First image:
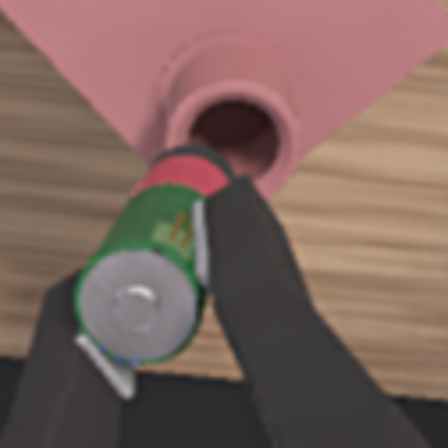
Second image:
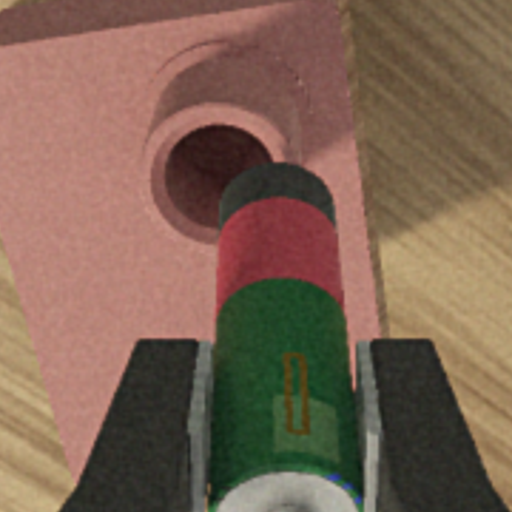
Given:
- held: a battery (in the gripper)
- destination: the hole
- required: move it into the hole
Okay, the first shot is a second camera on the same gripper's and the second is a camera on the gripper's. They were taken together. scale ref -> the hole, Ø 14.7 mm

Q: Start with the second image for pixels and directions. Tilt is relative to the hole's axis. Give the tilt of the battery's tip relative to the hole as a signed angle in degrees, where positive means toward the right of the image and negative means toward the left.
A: -2°
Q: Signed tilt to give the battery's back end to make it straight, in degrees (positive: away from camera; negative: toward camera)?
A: -11°
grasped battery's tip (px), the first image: [191, 189]
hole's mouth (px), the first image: [233, 147]
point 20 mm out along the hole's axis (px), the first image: [237, 199]
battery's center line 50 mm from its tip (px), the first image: [137, 306]
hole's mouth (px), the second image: [219, 182]
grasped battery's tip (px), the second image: [277, 210]
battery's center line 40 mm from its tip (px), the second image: [284, 442]
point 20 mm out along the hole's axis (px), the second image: [212, 248]
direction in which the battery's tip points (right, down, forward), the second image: [-0.02, -0.63, 0.78]
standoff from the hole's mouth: 0.0081 m
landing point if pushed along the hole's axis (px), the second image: [277, 185]
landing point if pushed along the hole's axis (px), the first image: [191, 169]
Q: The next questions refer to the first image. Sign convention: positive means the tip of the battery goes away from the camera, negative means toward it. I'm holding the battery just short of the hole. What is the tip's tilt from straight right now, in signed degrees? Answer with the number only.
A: 9
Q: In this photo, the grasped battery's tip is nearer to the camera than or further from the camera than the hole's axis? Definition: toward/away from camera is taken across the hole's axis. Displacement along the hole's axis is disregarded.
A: further
